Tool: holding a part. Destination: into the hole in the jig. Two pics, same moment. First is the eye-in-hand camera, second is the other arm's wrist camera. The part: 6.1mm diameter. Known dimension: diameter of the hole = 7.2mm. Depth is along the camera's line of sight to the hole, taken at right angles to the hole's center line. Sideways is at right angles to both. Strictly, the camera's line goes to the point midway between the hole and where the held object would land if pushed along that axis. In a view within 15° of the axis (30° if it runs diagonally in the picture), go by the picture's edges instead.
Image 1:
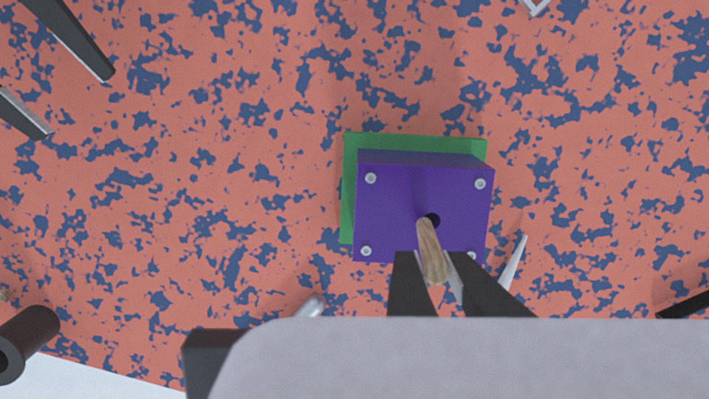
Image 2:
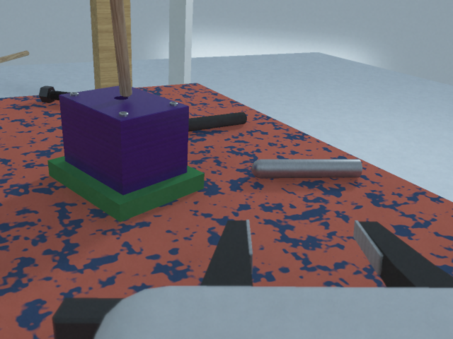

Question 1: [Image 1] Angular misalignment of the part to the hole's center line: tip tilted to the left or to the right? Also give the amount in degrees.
Right, 1°
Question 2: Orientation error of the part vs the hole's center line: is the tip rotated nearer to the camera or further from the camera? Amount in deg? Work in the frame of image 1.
Further, 11°
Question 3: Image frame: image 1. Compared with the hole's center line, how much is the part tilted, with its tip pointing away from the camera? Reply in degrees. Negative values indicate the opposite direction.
11
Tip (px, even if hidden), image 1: x=423, y=224
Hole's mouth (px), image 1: x=431, y=221
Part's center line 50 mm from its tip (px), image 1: x=431, y=252
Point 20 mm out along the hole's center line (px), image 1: x=440, y=238
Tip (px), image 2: x=126, y=95
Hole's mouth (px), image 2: x=121, y=98
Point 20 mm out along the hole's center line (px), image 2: x=119, y=58
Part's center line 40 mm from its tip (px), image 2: x=118, y=15
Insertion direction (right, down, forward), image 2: [-0.06, 0.91, 0.40]
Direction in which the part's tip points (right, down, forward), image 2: [-0.04, 0.82, 0.57]
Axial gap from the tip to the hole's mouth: 0.002 m
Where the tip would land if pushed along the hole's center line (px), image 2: x=126, y=99
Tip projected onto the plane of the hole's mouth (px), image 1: x=423, y=223
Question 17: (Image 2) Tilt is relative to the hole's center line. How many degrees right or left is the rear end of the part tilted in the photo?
4° left.
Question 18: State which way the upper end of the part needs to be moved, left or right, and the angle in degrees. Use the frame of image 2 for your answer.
Right, 4 degrees
